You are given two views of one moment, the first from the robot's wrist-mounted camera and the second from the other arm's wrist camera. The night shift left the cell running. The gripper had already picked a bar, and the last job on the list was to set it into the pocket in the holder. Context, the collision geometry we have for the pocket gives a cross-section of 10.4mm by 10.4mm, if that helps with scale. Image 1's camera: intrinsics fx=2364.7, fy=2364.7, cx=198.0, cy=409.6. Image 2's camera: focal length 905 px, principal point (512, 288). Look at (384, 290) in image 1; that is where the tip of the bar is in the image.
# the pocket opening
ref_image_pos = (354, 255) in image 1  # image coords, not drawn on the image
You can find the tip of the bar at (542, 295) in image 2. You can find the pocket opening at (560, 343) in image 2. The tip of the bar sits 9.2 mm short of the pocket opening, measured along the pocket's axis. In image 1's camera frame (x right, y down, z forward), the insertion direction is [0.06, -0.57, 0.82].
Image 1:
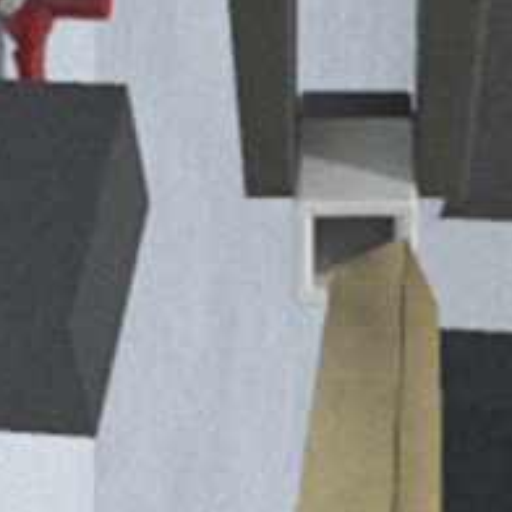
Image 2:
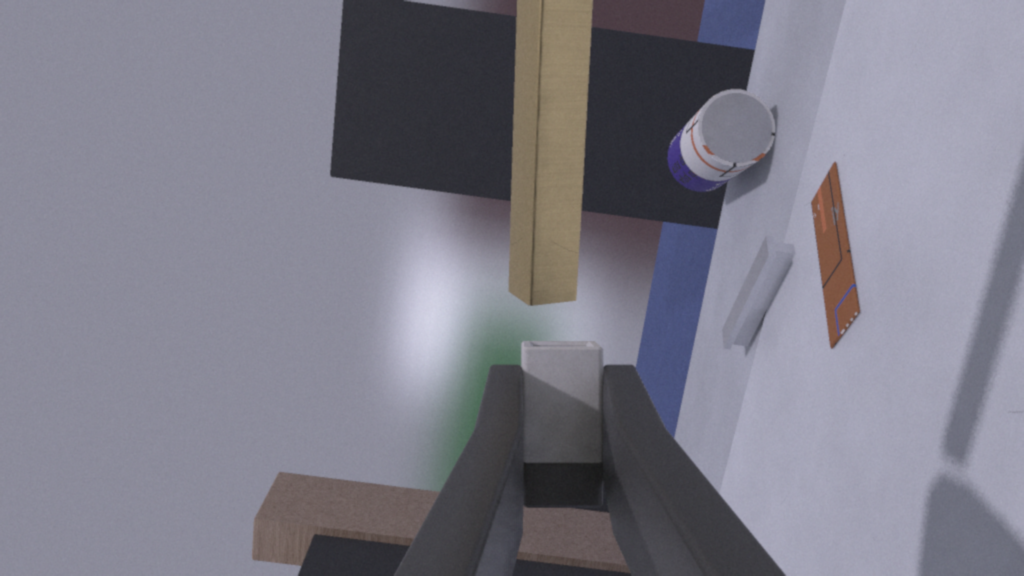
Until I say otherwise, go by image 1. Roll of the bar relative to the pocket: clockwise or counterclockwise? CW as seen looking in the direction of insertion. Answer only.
counterclockwise

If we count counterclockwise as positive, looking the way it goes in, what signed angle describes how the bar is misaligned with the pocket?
25°

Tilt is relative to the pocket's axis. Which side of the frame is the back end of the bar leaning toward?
Left

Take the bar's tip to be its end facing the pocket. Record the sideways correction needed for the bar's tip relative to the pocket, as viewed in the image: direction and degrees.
Left, 2°

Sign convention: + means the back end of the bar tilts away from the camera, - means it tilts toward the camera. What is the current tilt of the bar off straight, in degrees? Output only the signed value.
-16

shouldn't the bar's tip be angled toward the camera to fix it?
yes

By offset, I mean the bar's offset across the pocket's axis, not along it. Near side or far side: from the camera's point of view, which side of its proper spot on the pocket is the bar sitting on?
Near side

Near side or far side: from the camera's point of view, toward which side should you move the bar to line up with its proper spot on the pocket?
Far side
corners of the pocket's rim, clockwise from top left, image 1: (311, 218), (398, 218), (396, 292), (311, 291)
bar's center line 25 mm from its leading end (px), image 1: (380, 355)
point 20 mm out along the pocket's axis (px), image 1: (353, 346)
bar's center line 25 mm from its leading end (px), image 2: (547, 163)
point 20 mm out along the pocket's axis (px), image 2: (560, 238)
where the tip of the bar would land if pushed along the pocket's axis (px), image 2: (541, 344)
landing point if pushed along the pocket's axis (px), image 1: (384, 249)
